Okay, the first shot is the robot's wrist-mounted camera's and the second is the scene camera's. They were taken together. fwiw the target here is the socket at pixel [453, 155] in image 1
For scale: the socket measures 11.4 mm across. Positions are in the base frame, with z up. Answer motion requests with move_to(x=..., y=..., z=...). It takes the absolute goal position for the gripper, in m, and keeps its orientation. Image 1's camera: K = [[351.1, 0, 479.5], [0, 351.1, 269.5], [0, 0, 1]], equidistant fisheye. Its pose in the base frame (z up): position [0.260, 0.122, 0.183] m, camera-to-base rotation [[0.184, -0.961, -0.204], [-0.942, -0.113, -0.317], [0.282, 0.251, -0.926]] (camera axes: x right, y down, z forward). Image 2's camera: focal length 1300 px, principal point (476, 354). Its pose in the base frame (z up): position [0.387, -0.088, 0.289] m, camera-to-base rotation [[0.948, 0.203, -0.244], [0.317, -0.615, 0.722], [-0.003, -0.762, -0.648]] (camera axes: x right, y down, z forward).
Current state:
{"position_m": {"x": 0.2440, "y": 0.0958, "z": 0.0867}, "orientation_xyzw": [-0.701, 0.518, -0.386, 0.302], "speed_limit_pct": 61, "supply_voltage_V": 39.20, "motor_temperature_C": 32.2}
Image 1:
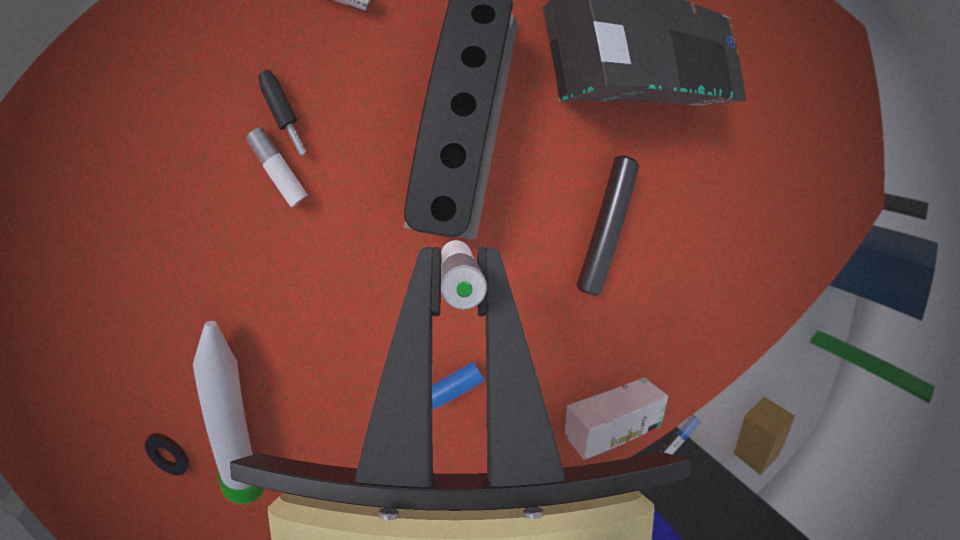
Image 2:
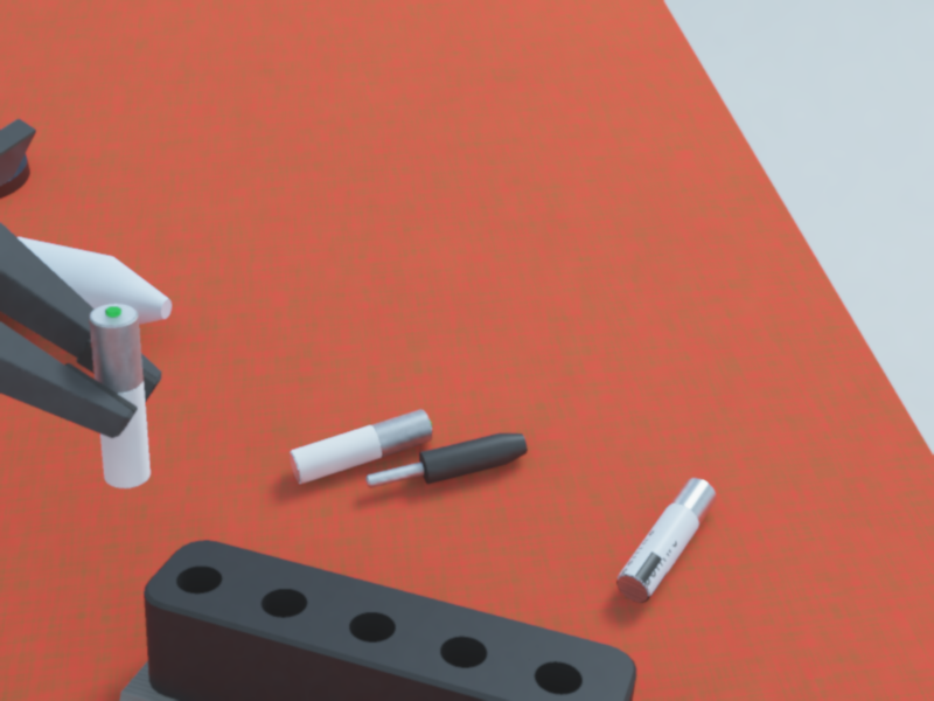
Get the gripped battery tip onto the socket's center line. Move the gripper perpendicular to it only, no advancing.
move_to(x=0.2810, y=0.1038, z=0.0848)
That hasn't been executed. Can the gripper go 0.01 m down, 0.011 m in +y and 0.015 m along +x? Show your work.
Now at {"x": 0.2440, "y": 0.0958, "z": 0.0867}
Move by {"x": 0.0150, "y": 0.0110, "z": -0.0100}
x: 0.2440 + 0.0150 = 0.2590
y: 0.0958 + 0.0110 = 0.1068
z: 0.0867 - 0.0100 = 0.0767
Final answer: move_to(x=0.2590, y=0.1068, z=0.0767)
